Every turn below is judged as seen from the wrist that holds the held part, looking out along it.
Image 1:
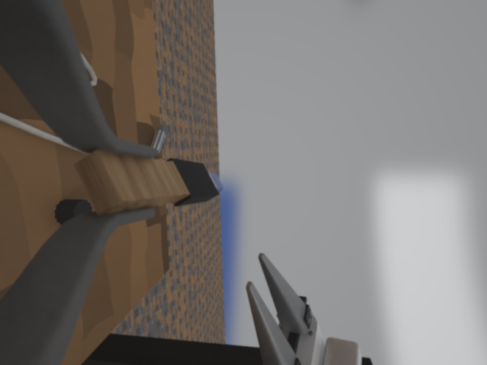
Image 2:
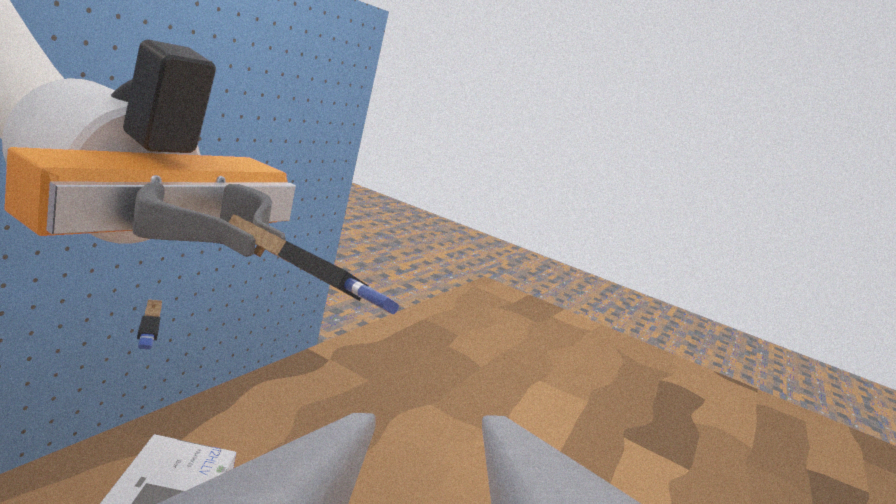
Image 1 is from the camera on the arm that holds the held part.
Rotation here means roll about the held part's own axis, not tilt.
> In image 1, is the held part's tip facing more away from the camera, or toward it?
away
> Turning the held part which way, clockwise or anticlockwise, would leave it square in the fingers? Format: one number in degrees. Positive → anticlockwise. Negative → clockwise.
-29
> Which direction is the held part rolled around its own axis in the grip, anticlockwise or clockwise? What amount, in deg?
anticlockwise, 29°
